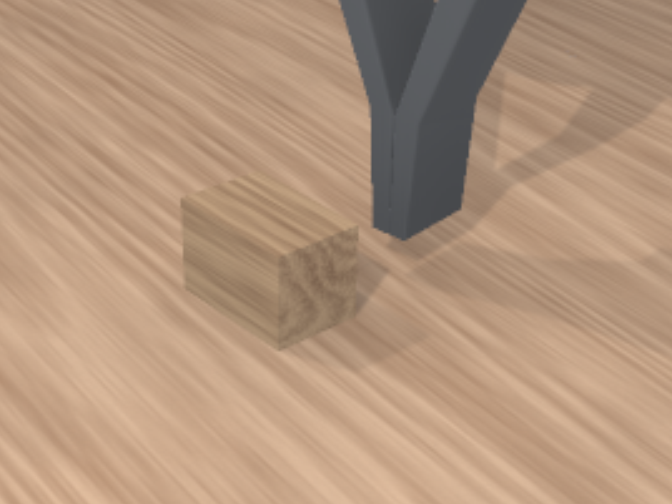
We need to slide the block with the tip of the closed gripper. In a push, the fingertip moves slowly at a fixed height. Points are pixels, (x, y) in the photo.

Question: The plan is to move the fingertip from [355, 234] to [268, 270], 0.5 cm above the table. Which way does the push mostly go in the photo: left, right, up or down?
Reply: left

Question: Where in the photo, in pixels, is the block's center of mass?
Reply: [268, 257]

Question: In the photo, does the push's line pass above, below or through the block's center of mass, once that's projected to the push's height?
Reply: Above it

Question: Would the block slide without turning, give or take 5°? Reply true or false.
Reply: false
